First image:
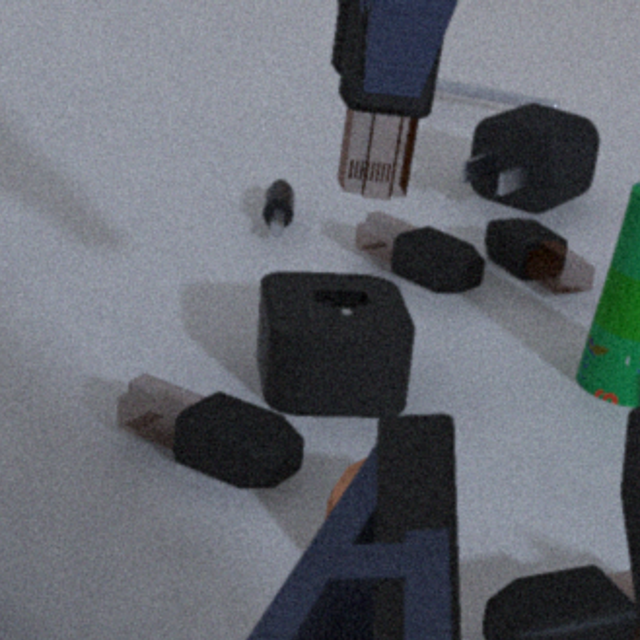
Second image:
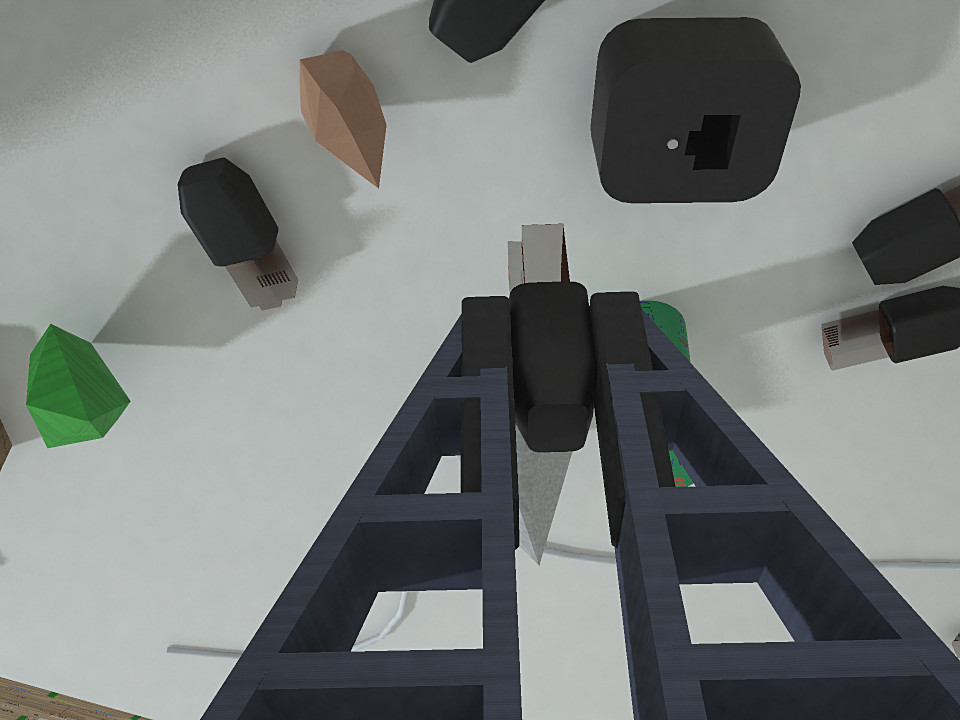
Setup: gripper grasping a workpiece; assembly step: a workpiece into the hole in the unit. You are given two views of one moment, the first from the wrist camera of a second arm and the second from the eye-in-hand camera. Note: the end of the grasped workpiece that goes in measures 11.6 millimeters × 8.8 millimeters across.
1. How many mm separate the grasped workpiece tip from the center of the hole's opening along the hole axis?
36 mm
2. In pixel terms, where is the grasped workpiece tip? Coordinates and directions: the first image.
[371, 189]
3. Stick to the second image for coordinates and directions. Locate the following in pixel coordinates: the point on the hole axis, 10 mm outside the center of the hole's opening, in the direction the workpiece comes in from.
[727, 171]
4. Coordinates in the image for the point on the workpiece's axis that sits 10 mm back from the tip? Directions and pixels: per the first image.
[379, 134]
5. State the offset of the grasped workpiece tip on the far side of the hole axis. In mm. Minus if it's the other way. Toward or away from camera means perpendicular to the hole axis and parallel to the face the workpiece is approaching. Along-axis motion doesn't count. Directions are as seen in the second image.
-14
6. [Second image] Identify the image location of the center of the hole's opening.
[716, 143]
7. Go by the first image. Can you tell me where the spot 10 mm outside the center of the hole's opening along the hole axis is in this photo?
[344, 253]
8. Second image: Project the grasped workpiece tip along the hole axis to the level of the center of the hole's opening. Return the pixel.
[528, 134]
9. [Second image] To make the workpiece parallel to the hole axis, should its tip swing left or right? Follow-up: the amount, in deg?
Left, 1 deg
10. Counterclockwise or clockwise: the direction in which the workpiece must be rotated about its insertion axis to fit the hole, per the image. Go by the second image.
clockwise
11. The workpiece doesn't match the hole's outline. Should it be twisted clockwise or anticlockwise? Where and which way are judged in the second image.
clockwise
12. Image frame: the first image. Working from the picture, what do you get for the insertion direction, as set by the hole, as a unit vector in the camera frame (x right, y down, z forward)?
[-0.12, 0.84, 0.52]
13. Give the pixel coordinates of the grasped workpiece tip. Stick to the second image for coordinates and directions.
[541, 251]
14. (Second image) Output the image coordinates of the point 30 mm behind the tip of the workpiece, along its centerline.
[554, 393]
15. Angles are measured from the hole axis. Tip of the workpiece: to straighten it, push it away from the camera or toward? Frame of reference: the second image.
Away
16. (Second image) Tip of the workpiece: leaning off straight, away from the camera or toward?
Toward
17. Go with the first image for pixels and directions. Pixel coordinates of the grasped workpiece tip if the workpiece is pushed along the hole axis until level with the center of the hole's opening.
[353, 371]
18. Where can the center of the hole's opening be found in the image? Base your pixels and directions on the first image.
[340, 296]
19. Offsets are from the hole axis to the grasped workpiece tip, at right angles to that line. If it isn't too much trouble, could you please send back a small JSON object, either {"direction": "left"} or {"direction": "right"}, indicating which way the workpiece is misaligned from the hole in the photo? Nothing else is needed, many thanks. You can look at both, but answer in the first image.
{"direction": "right"}
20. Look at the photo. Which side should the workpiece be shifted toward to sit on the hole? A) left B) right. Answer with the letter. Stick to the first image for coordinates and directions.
A
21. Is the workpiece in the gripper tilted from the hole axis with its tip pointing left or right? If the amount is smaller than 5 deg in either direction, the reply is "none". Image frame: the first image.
none
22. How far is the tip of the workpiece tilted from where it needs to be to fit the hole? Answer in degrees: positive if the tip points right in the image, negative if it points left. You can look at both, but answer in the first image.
-3°
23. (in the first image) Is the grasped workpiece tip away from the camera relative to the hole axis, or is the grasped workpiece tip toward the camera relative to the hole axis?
Toward
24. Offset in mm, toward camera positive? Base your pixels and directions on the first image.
37 mm
